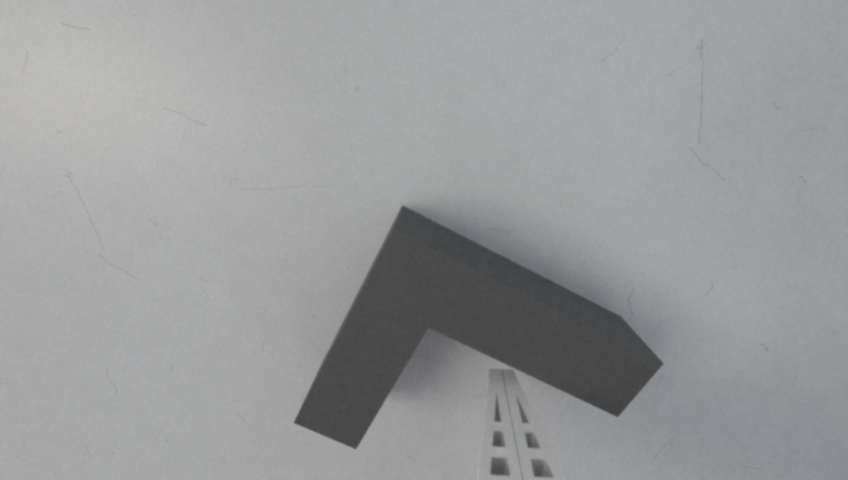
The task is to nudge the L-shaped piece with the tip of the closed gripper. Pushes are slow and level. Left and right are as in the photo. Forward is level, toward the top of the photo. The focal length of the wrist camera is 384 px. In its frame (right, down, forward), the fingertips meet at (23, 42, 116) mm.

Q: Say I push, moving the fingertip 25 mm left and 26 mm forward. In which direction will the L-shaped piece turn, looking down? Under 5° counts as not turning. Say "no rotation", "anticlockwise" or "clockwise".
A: no rotation

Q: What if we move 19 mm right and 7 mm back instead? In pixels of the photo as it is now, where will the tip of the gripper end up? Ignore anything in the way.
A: (561, 401)

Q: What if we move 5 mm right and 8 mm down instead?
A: (510, 364)
